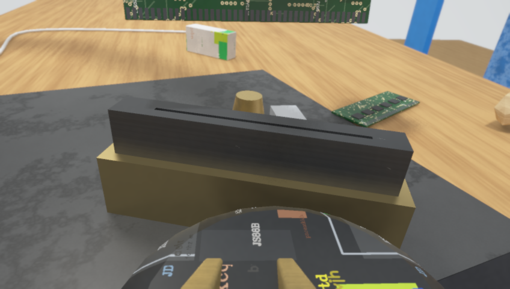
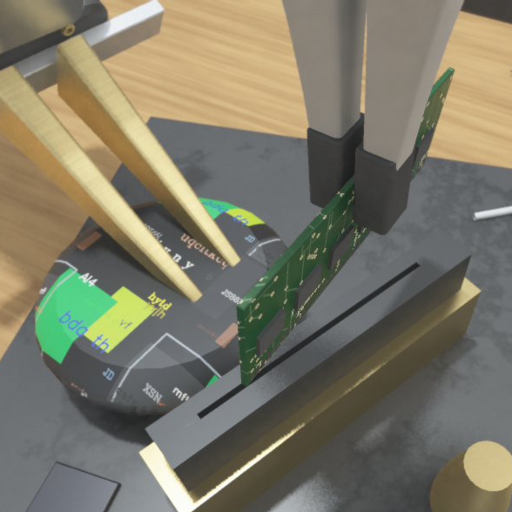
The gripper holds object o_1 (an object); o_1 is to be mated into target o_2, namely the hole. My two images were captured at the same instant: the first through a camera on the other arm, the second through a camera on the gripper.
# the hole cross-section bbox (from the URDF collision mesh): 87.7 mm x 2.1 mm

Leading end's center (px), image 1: [252, 21]
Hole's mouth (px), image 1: [259, 122]
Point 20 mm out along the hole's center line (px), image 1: [263, 73]
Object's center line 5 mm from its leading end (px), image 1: [252, 6]
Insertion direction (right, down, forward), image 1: [-0.06, 0.87, 0.49]
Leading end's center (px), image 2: [345, 259]
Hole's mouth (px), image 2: [317, 333]
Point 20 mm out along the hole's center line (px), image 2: [316, 296]
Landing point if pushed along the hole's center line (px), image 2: [343, 334]
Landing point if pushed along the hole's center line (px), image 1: [247, 115]
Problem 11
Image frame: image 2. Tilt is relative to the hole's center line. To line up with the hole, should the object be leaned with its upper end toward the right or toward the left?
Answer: Its upper end should be leaned toward the left.
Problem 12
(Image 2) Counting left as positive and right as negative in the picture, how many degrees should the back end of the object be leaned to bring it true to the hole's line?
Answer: 6°
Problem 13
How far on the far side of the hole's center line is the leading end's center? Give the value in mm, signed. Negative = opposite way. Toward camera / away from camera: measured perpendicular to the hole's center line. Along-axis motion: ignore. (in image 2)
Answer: 0
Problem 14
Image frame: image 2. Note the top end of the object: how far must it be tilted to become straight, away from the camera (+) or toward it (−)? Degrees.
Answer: 2°
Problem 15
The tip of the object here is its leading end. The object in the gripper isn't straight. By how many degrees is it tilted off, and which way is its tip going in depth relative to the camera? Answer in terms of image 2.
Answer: 2°, tip away from the camera
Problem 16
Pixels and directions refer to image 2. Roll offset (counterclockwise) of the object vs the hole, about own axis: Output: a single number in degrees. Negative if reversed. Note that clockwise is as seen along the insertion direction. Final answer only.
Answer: 18
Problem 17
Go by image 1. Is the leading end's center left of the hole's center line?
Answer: Yes
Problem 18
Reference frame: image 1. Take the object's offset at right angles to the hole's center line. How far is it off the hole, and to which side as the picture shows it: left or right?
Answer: 5 mm to the left
